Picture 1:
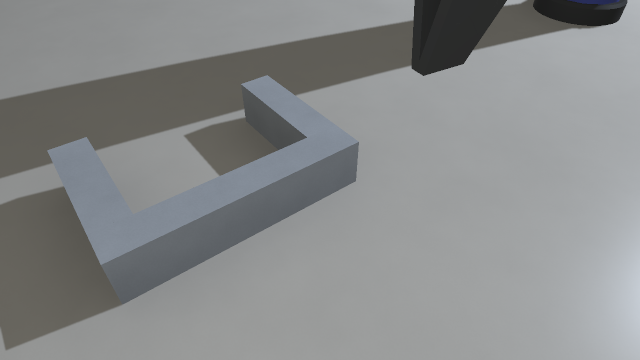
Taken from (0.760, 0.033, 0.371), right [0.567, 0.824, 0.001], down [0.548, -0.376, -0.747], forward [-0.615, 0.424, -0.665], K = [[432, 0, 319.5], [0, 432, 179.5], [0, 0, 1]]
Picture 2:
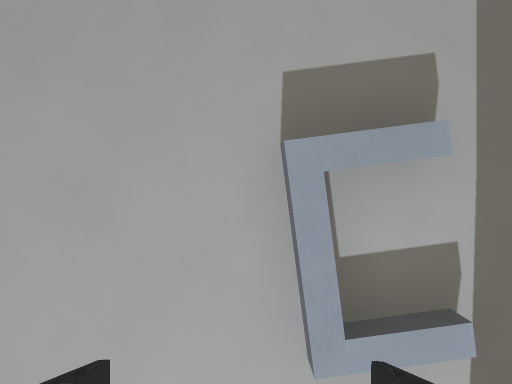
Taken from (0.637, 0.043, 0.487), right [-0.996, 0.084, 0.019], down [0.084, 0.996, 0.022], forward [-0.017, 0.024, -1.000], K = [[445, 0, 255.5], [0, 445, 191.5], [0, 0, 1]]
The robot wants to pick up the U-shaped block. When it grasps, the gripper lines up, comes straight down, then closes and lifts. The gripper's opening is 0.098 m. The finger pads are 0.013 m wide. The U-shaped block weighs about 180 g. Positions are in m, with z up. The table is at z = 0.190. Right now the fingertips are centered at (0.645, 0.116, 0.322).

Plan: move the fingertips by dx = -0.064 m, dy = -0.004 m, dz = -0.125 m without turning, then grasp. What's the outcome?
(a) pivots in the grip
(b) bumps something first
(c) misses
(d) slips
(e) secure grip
e

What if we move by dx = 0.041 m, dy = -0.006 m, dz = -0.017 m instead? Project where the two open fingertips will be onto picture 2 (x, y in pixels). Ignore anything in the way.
(21, 354) and (259, 355)

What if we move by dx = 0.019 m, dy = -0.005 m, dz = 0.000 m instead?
(58, 367) and (320, 368)
